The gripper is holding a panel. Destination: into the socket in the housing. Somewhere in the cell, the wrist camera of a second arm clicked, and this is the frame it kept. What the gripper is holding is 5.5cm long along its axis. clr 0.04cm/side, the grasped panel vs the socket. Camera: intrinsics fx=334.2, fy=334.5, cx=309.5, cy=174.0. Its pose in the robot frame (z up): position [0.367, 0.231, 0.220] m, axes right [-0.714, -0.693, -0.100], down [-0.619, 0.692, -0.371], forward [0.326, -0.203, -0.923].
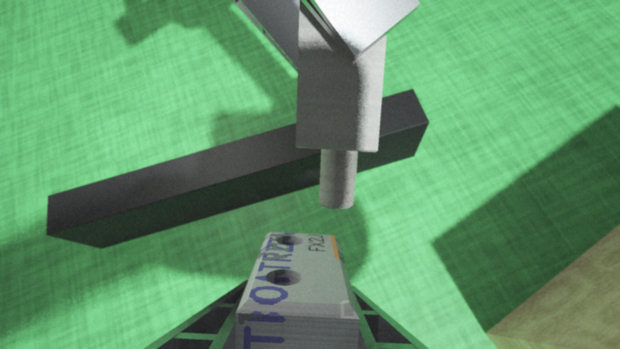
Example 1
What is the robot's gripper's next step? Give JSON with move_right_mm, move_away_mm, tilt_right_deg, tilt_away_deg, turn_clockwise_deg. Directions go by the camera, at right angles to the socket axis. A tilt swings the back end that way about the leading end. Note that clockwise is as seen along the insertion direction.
{"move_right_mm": -14.7, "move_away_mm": -0.7, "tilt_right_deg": 1, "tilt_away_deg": 3, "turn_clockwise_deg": -9}
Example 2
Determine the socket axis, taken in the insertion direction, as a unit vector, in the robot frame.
[-0.52, 0.69, -0.50]
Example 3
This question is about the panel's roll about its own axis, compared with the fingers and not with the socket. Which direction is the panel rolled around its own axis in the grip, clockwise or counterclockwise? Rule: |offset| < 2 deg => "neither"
Clockwise
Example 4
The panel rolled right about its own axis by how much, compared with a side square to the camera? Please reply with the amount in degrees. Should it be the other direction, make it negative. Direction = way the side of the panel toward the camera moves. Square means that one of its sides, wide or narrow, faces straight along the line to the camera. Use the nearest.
-3
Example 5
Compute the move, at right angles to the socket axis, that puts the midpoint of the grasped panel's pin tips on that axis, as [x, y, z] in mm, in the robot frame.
[10.8, 9.7, 2.1]
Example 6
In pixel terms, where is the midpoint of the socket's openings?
[287, 256]
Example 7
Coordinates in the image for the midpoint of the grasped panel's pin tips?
[339, 191]
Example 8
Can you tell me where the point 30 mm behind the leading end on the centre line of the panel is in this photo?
[345, 87]
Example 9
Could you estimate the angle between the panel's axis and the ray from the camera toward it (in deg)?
76 deg
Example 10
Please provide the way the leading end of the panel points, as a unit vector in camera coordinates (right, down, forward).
[-0.04, 0.98, 0.20]
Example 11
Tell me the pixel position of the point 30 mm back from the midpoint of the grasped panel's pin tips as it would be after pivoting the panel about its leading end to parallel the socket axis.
[347, 88]
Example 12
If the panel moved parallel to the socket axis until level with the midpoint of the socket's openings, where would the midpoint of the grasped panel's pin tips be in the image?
[335, 258]
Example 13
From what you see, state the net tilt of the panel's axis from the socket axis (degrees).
3 deg
